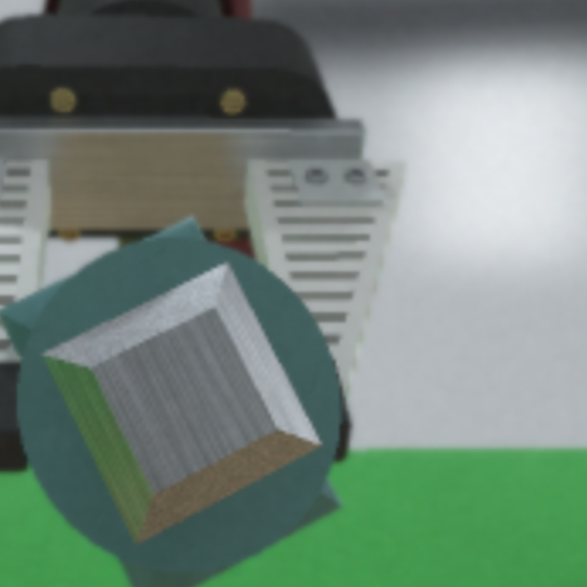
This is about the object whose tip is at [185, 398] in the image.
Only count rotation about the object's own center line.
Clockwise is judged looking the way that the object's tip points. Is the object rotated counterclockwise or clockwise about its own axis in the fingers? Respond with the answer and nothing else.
Clockwise
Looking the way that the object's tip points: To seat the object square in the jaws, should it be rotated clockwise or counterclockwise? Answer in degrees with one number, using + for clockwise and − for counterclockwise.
-26
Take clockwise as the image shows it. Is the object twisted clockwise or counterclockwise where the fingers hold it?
Counterclockwise
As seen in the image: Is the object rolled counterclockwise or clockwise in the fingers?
Counterclockwise
